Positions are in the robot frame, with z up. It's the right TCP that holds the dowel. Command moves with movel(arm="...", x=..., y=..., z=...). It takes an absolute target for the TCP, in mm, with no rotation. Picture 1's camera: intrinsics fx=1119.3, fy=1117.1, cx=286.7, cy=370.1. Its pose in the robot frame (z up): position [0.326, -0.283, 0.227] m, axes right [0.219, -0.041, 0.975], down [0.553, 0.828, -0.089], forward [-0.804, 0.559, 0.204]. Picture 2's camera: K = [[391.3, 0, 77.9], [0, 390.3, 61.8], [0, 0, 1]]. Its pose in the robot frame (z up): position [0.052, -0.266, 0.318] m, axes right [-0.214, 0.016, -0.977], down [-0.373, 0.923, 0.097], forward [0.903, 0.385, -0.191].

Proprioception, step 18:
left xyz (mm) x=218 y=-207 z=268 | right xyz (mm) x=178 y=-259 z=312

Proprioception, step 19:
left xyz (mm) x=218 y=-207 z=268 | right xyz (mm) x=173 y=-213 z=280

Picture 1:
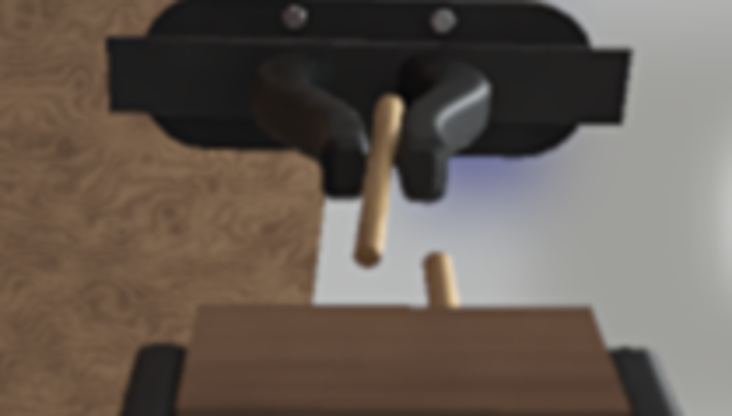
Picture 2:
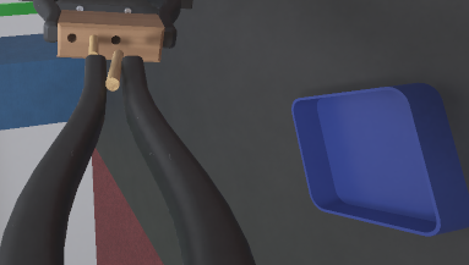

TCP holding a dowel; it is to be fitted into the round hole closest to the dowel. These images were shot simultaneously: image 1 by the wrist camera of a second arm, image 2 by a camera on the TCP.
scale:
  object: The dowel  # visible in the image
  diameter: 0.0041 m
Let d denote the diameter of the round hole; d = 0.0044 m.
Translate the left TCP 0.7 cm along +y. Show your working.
Now at x=218 y=-207 z=268
Move by x=0 y=7 z=0
x: 218 + 0 = 218
y: -207 + 7 = -200
z: 268 + 0 = 268
=> movel(arm="left", x=218, y=-200, z=268)
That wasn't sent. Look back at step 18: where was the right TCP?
x=178 y=-259 z=312
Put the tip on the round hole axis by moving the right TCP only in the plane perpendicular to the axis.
movel(arm="right", x=173, y=-212, z=280)
